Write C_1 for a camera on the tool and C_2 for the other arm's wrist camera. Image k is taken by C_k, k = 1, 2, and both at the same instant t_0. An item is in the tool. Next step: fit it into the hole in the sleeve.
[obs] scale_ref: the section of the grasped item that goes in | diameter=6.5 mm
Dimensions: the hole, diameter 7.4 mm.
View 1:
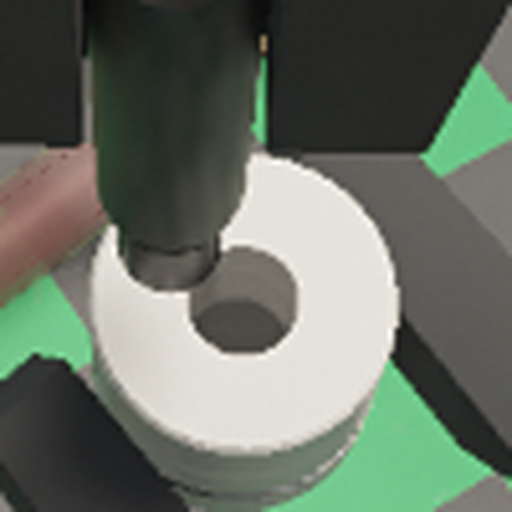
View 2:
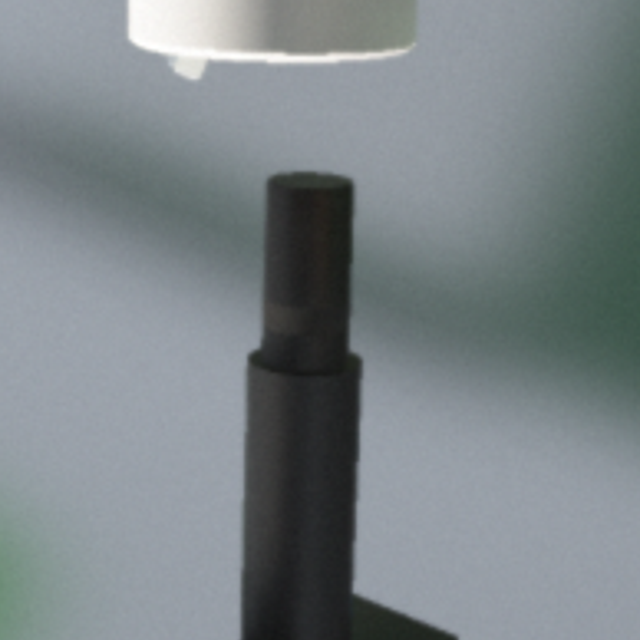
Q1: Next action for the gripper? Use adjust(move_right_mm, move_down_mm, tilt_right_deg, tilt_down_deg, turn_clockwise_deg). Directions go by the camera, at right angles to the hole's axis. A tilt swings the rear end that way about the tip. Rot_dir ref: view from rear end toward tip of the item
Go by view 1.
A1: adjust(4.9, 0.9, 0, 0, 0)

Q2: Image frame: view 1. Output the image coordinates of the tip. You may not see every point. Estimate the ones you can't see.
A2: (169, 243)

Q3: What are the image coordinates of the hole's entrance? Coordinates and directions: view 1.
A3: (243, 300)

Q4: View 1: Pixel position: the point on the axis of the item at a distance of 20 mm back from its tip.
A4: (172, 142)

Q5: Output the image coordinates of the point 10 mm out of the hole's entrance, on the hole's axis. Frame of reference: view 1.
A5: (248, 259)

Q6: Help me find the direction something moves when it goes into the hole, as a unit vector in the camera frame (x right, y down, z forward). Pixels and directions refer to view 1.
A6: [-0.02, 0.33, 0.95]

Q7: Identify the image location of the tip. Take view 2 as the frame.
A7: (310, 179)

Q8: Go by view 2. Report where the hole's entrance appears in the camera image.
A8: (273, 43)

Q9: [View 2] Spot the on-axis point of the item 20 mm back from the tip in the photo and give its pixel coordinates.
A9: (302, 438)

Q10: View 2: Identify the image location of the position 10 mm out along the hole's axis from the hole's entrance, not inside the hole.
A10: (269, 183)

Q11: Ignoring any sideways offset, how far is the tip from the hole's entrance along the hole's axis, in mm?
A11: 10.4 mm

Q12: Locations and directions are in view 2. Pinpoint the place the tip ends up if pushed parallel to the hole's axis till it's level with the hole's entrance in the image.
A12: (314, 38)

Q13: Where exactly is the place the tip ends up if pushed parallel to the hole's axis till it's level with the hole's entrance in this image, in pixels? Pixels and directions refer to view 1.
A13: (168, 286)
